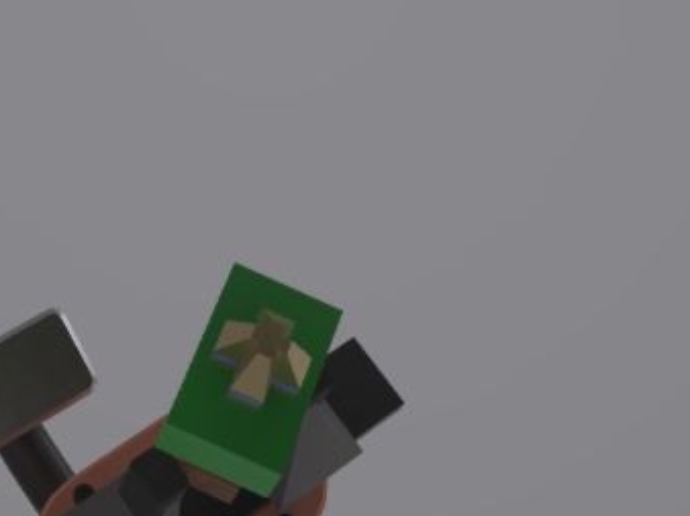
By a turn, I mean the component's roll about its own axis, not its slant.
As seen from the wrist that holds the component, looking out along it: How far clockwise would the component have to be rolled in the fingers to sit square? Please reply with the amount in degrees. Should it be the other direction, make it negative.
-32
